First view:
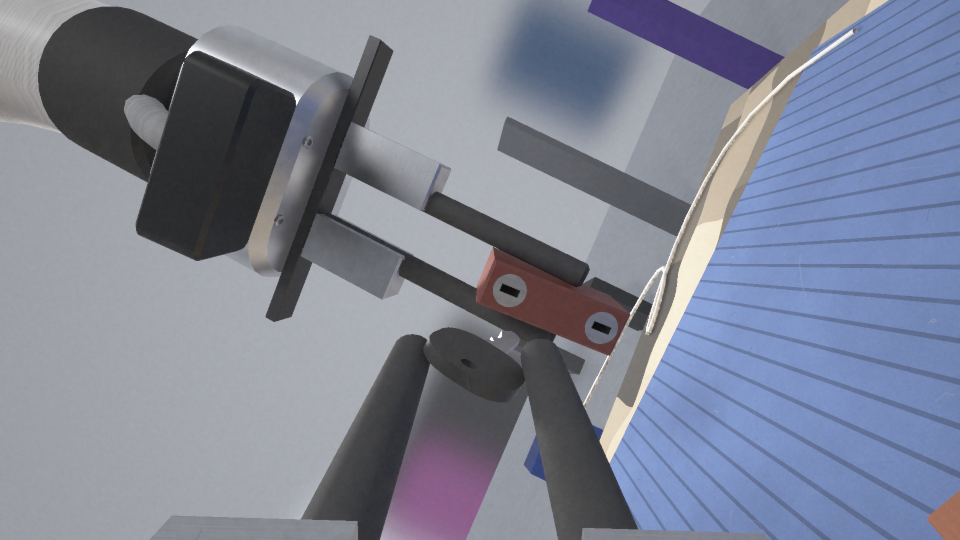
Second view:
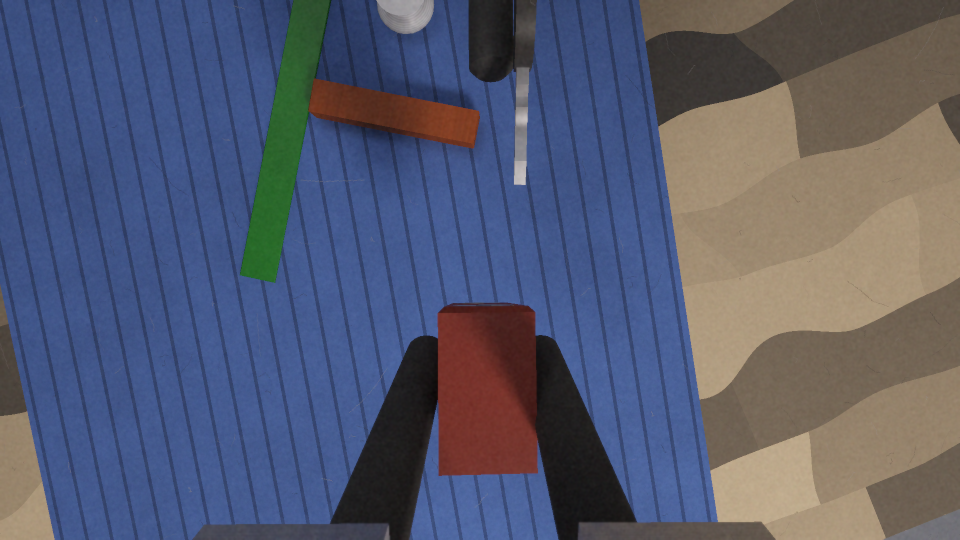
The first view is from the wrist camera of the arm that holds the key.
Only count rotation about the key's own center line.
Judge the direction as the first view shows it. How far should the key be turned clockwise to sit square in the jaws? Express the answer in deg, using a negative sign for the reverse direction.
-25.9
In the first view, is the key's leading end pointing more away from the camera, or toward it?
away
